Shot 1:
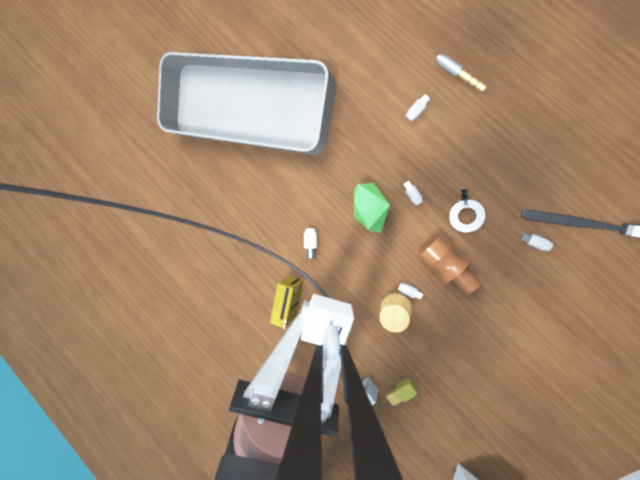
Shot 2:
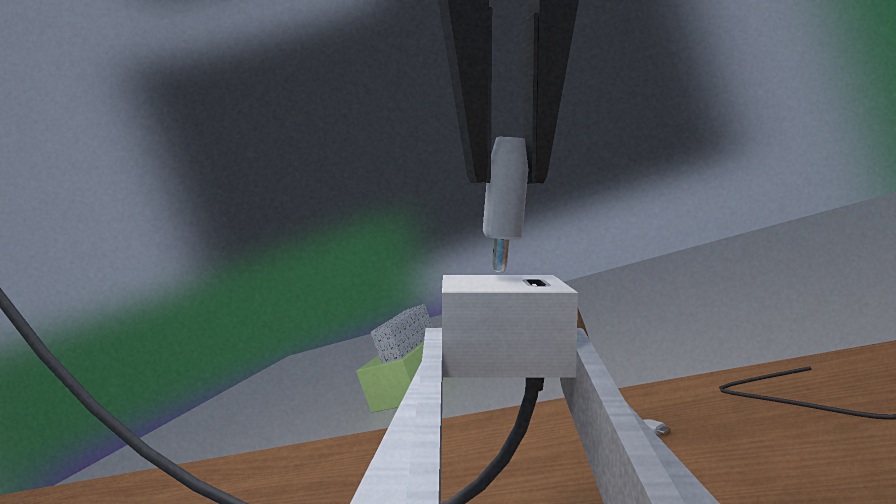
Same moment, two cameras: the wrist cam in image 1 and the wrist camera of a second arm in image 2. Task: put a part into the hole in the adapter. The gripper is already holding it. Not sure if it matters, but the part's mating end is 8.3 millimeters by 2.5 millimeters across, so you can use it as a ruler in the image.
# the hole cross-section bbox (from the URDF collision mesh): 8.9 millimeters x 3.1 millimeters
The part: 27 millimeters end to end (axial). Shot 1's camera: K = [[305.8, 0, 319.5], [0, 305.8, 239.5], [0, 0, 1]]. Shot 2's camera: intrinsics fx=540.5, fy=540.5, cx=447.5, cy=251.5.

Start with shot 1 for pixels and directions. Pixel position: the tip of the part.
[328, 325]

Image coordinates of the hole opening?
[337, 333]

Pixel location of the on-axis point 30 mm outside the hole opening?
[341, 369]

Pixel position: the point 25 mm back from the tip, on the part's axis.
[332, 357]

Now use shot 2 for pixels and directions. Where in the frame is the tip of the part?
[498, 268]

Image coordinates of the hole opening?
[536, 282]

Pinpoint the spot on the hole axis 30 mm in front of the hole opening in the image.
[538, 131]

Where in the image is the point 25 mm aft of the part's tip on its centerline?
[509, 147]

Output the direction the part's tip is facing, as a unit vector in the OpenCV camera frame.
[-0.07, 0.98, 0.16]

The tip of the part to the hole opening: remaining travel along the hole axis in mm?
2.3 mm

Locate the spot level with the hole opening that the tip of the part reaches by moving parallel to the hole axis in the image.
[498, 279]

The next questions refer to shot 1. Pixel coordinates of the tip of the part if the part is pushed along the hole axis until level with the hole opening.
[328, 322]

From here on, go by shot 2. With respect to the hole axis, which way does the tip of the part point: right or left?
left

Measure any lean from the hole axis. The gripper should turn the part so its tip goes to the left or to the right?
So the tip goes to the right.

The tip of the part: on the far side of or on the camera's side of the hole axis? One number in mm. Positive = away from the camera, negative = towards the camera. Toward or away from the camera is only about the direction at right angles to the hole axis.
4.0

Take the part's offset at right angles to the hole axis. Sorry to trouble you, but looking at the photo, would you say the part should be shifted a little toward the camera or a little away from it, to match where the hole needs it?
toward

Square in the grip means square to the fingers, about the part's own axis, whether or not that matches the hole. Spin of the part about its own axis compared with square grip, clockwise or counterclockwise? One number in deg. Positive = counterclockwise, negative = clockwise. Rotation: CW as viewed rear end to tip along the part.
-16.8

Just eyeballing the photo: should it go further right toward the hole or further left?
It should go further right.

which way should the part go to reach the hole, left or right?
right

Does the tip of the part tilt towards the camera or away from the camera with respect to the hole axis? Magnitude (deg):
away, 3.1 deg

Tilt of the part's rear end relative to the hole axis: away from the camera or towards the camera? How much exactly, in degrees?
towards, 3.1 deg

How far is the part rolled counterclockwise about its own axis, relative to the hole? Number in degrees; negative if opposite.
1.0
